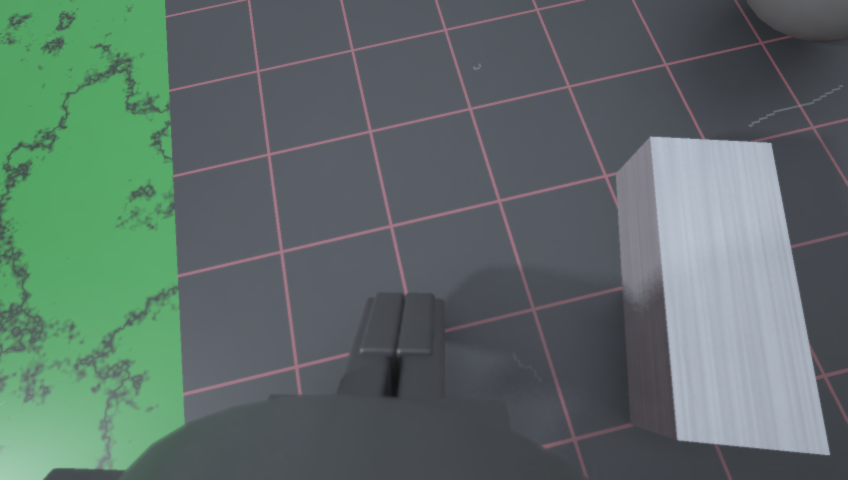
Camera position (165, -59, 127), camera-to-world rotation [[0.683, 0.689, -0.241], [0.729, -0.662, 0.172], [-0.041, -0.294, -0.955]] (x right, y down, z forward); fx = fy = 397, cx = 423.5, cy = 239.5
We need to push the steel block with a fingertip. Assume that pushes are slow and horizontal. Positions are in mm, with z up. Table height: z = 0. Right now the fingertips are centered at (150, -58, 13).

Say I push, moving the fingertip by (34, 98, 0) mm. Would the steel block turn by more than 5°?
Yes
